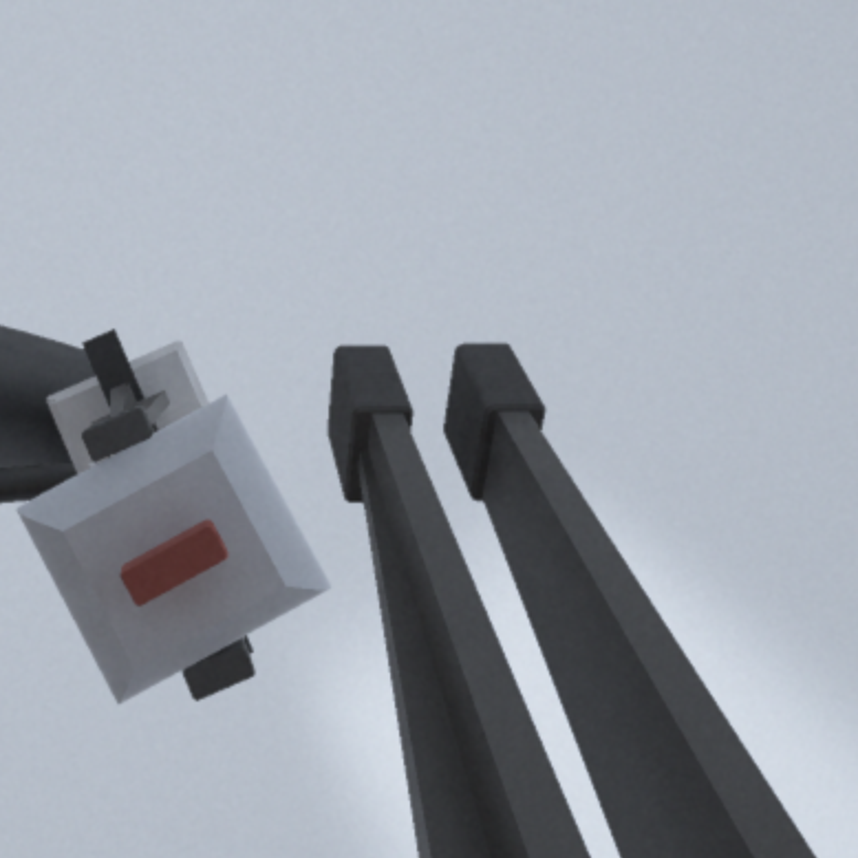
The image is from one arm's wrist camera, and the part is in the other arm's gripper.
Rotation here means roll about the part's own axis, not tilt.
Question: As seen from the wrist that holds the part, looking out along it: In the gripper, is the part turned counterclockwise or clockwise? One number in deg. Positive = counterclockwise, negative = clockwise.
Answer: -5
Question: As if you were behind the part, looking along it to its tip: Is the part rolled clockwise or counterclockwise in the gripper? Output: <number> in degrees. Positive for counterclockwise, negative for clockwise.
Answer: -5
